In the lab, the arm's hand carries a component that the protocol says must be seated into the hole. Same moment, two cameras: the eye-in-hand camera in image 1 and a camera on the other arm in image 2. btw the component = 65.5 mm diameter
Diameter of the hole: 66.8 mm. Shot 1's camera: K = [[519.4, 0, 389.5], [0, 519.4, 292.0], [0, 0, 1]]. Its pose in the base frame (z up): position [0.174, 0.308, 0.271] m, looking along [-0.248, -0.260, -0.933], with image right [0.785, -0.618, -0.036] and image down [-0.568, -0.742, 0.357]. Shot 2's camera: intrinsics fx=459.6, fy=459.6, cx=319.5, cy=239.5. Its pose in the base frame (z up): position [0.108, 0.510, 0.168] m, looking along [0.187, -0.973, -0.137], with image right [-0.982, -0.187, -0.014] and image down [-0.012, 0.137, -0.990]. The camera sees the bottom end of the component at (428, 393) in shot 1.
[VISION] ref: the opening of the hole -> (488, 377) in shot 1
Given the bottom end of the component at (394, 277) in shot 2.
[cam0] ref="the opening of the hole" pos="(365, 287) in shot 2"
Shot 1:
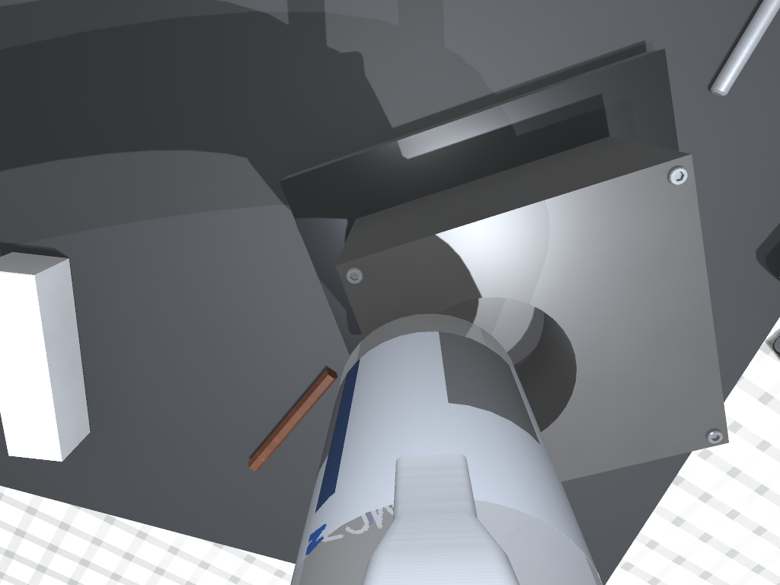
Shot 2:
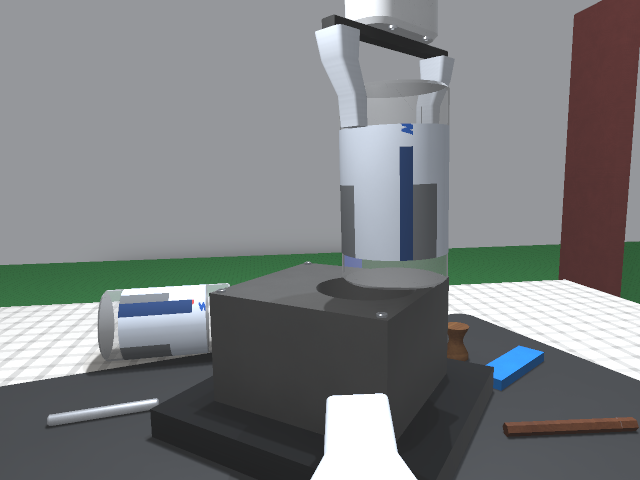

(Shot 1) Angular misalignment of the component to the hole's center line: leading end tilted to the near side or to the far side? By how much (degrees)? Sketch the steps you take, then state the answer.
If it were straight, the component would be seen about 32° from end-on
It's seen about 31° from end-on
Its tail end leans 32 - 31 = 1° to the near side, so its leading end points to the far side
So: far side, 1°
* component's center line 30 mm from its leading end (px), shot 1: (431, 442)
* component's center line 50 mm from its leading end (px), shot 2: (393, 198)
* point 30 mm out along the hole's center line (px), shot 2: (365, 242)
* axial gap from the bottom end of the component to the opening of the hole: 10.0 mm
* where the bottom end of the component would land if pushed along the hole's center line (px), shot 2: (394, 293)
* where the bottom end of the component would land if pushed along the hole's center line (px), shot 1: (427, 379)
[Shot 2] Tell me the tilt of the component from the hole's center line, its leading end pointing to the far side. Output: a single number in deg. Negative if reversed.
1
